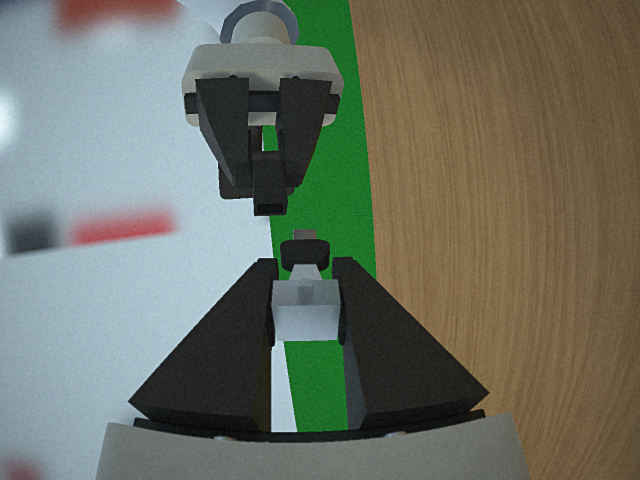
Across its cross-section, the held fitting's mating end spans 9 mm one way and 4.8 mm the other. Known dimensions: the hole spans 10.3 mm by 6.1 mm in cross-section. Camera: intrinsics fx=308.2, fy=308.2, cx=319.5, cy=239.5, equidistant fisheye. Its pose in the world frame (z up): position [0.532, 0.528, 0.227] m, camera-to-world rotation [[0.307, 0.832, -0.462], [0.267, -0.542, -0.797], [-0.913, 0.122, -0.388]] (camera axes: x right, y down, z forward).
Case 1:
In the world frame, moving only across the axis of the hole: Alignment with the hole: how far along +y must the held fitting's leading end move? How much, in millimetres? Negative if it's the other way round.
+7.0

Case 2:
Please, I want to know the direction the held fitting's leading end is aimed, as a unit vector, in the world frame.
[-0.90, -0.28, -0.33]

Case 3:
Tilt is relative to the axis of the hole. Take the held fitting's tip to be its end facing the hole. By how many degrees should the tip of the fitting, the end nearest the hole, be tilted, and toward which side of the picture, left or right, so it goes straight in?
6° to the left

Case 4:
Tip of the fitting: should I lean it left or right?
Left.

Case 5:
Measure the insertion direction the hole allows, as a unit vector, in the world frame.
[-0.99, 0.00, -0.15]

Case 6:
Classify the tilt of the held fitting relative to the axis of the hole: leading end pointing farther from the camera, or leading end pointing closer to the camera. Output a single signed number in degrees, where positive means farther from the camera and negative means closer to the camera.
+19

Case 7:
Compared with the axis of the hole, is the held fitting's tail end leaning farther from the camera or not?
no

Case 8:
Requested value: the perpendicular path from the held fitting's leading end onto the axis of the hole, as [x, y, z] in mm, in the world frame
[-2.2, 7.0, 14.3]

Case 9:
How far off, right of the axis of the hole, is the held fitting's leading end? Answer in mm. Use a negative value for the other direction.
+12.1

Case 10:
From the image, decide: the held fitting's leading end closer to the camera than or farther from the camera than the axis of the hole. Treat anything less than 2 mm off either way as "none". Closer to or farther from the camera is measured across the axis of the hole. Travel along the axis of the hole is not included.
farther

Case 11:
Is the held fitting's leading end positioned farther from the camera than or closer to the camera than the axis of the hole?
farther
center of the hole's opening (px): (270, 208)
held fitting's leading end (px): (304, 233)
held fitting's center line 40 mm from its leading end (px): (306, 313)
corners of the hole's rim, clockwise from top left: (257, 204), (284, 203), (283, 213), (257, 214)
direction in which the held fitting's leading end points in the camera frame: [-0.05, -0.64, 0.77]
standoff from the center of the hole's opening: 6.5 mm
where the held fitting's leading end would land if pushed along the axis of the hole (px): (302, 220)
